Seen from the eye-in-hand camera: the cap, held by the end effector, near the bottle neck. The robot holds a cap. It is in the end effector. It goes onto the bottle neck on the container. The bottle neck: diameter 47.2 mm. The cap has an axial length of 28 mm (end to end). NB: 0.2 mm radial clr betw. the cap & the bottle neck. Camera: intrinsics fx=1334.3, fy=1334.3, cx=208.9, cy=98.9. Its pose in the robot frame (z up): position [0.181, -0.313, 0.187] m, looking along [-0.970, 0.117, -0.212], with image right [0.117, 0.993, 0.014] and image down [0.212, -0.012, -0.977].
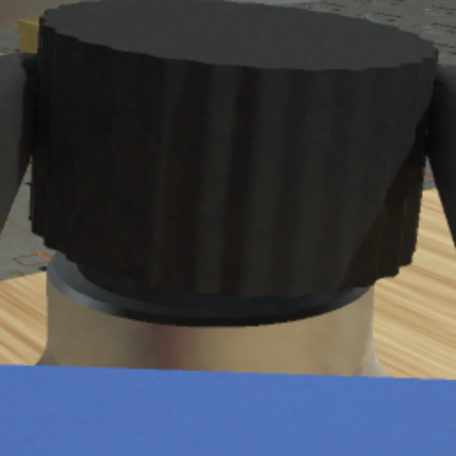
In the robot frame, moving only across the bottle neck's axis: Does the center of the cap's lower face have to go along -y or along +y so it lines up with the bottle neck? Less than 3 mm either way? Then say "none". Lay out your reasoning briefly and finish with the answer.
Move right ≈ -1.5 mm, along [0.13, 0.99, 0.00]
Move to the far side ≈ 6.5 mm, along [-0.99, 0.13, 0.00]
y: -1.5 × 0.99 + 6.5 × 0.13 = -0.6 mm
=> none

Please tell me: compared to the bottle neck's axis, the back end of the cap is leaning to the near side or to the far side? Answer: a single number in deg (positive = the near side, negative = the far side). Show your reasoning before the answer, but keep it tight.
Bottom at (222, 227)
20 mm back along its center line: (234, 86)
If it were straight, that would be at (224, 86)
The difference has a component of 0.0 px to the near side
At about 1.5 px/mm, that's 0.0 / 1.5 = 0.0 mm
Its back end leans asin(0.0 / 20) = 0° that way
=> 0

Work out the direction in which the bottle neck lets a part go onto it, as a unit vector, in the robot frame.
[0.00, 0.00, -1.00]

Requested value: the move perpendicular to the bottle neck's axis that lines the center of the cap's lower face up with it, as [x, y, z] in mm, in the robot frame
[-6.6, -0.7, 0.0]

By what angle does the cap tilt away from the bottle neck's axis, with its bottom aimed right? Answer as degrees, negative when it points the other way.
-4

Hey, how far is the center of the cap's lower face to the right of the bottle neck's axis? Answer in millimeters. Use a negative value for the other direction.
1.5

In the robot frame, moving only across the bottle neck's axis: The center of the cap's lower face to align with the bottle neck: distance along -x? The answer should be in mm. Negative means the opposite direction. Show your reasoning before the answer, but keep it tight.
Move right ≈ -1.5 mm, along [0.13, 0.99, 0.00]
Move to the far side ≈ 6.5 mm, along [-0.99, 0.13, 0.00]
x: -1.5 × 0.13 + 6.5 × -0.99 = -6.6 mm
=> 6.6

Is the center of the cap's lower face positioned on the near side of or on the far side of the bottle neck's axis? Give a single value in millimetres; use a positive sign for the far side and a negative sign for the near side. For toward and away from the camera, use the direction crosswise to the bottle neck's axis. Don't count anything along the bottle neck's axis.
-6.5

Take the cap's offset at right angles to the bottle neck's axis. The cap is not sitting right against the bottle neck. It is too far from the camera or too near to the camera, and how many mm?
Too near to the camera, by 6.5 mm.

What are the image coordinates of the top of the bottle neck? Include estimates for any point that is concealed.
(211, 259)

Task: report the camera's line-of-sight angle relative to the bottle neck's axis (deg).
71

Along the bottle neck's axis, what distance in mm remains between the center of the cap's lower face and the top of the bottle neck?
6.9 mm

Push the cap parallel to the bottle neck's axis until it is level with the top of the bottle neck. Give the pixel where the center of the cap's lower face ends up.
(221, 275)
